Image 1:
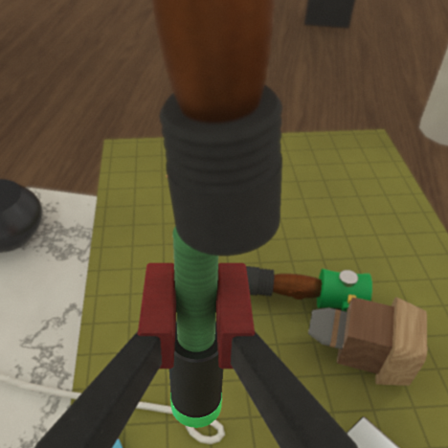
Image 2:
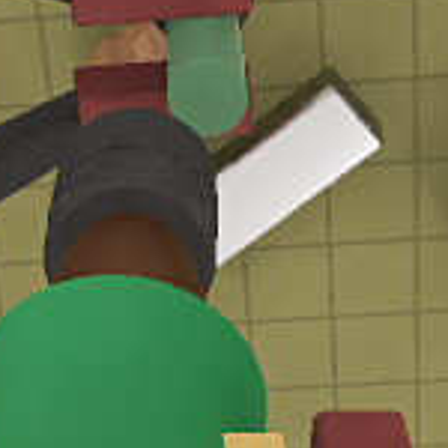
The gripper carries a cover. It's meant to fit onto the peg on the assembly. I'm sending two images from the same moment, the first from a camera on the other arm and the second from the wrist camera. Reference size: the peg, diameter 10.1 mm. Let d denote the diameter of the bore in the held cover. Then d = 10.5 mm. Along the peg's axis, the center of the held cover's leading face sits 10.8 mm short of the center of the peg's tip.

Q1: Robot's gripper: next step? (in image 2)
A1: Tilt the cover's back end 5.5 degrees away from the viewer, pivoting on its leading end. Move the cover 9.1 mm to the right and 5.8 mm toward the viewer. Then slide it straight on.
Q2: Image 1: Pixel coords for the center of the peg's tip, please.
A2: (196, 232)
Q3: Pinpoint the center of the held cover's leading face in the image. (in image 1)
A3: (227, 220)
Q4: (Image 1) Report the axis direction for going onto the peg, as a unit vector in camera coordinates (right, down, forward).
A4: [0.00, 0.72, 0.69]
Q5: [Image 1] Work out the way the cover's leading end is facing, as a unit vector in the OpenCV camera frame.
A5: [0.10, 0.70, 0.71]
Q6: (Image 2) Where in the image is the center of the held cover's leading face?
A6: (136, 182)
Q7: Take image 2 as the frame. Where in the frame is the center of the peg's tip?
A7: (208, 99)
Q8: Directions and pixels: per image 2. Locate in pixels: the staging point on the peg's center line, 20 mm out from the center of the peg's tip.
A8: (214, 171)
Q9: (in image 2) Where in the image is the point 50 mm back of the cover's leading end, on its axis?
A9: (118, 384)
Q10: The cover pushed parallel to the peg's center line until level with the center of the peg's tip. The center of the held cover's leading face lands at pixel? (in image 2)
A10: (137, 144)
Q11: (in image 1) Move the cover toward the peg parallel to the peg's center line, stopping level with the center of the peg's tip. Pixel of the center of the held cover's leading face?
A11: (224, 261)
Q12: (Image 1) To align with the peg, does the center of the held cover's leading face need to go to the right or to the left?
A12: Left
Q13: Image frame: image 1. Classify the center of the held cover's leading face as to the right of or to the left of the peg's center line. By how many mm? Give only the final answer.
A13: Right, 6.2 mm
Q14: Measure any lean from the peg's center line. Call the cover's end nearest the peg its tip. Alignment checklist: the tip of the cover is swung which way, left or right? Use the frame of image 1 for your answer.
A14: right
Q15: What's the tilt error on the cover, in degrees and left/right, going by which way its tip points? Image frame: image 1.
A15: 5.4° right
